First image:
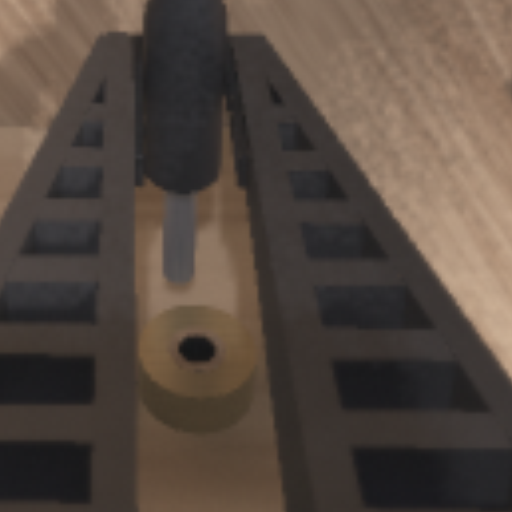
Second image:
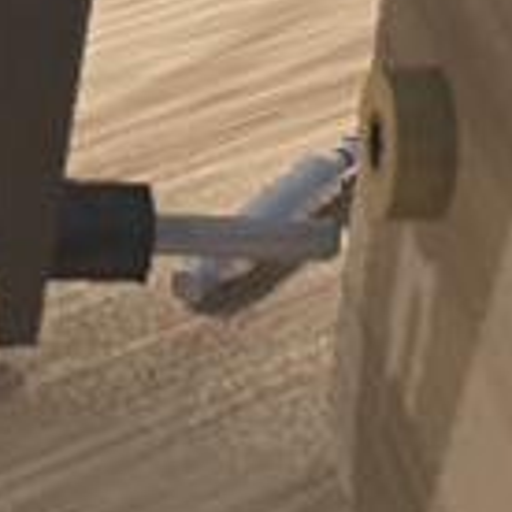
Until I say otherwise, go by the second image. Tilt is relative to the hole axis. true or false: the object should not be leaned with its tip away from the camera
true
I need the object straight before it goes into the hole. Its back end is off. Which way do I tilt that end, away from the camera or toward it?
Away from the camera.
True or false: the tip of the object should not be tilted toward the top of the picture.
False
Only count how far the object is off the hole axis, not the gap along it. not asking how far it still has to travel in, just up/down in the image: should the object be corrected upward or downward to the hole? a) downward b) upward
b
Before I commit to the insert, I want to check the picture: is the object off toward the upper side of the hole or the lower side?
It's off toward the lower side in the picture.
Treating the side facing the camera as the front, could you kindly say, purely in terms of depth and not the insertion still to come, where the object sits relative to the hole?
Behind it
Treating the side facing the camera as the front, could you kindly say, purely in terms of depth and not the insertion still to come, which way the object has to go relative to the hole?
Toward the front
